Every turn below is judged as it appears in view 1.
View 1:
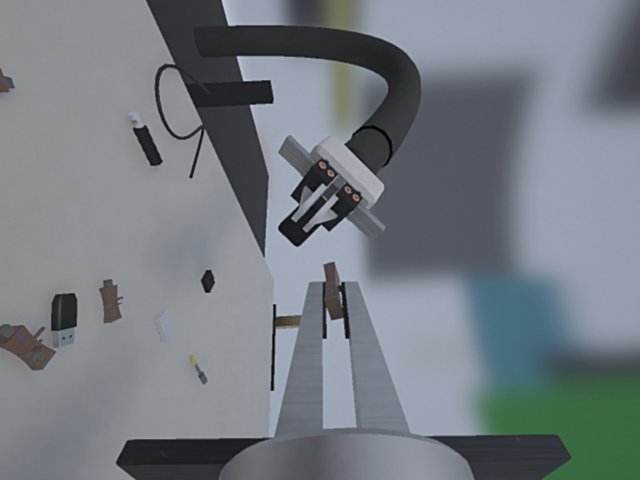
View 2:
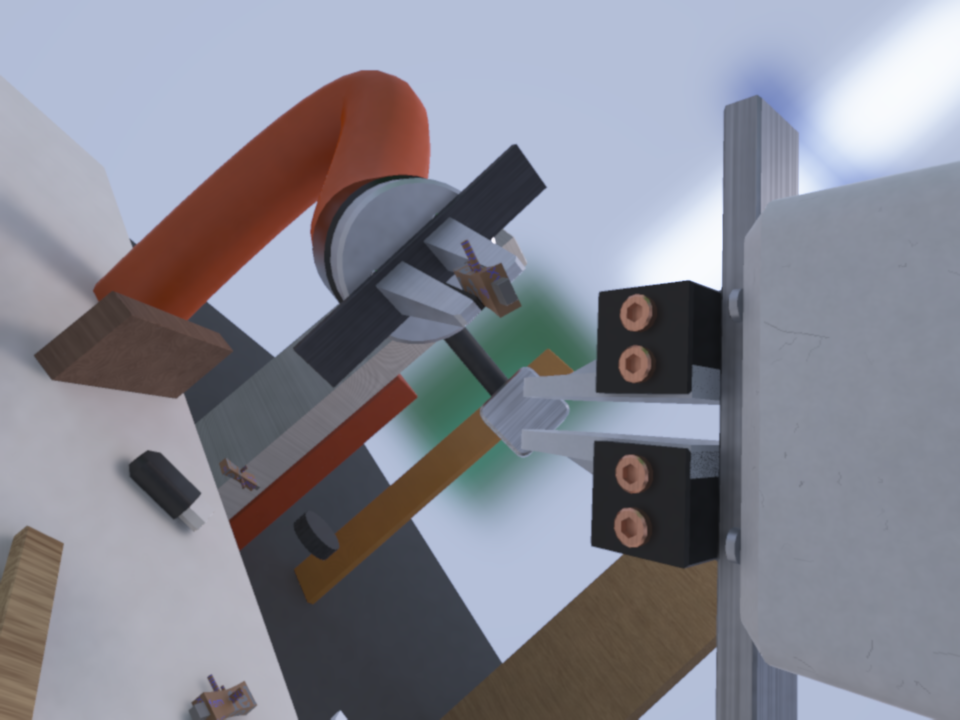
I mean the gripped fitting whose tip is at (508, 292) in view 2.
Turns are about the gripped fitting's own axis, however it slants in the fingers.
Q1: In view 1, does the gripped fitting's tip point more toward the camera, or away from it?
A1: Away
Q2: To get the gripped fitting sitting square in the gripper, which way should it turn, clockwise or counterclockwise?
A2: Clockwise
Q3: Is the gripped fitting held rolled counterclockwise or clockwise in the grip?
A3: Counterclockwise
